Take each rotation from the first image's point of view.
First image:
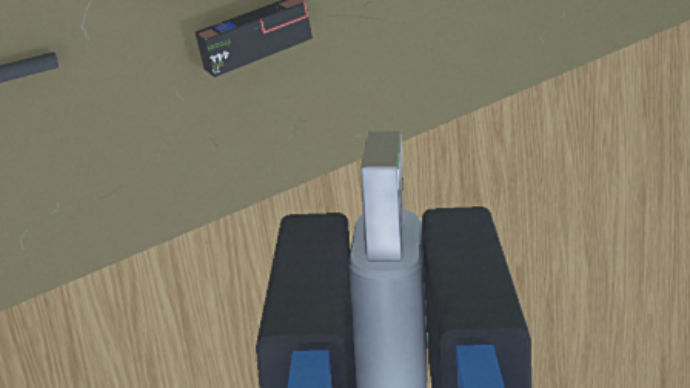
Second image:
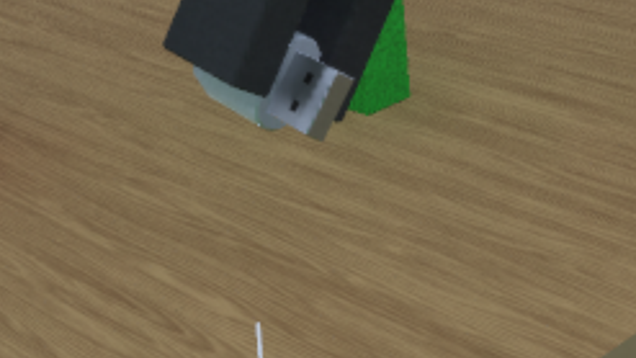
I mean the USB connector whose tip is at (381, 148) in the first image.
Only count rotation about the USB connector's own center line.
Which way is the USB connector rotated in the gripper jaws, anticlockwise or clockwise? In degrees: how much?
clockwise, 4 degrees
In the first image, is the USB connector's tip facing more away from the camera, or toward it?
toward
